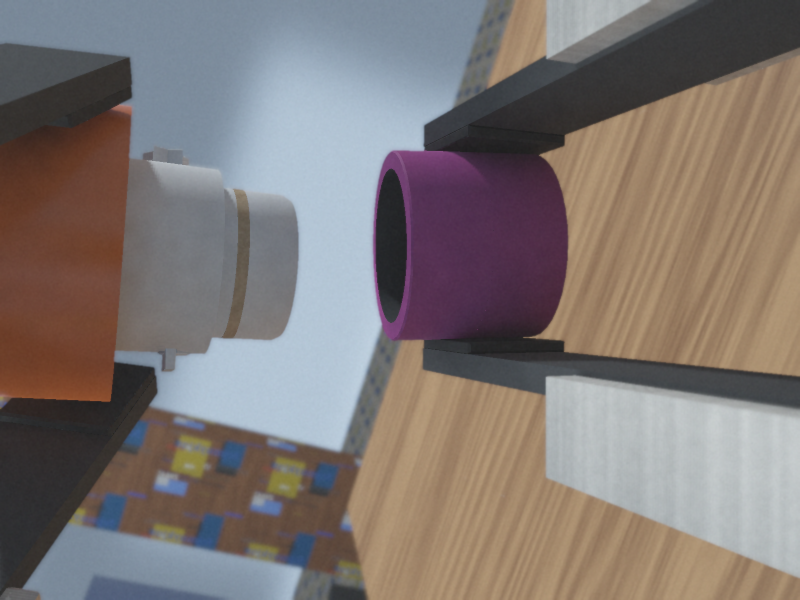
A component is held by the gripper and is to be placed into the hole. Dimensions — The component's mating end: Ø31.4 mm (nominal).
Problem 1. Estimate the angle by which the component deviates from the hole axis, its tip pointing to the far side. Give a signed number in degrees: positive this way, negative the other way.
9

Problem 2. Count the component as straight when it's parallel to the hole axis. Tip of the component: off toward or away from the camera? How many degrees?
Away, 9°

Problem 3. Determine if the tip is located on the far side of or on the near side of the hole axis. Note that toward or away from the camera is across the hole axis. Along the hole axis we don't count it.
Far side

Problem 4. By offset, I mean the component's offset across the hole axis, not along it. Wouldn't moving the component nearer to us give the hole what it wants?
Yes

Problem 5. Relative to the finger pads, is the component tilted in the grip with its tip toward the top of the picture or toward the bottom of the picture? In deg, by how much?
Down, 9°

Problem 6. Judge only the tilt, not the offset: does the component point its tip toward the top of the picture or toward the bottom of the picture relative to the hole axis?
Down

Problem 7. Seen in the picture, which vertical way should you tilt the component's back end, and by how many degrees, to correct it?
Down, 5°
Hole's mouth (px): x=389, y=246
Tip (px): x=281, y=268
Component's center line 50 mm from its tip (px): x=22, y=246
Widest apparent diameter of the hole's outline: 154 px
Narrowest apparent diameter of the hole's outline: 32 px
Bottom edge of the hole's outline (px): x=389, y=322
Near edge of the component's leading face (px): x=298, y=270
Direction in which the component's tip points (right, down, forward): [0.92, 0.07, 0.38]
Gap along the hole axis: 23 mm
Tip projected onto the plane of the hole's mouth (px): x=384, y=267
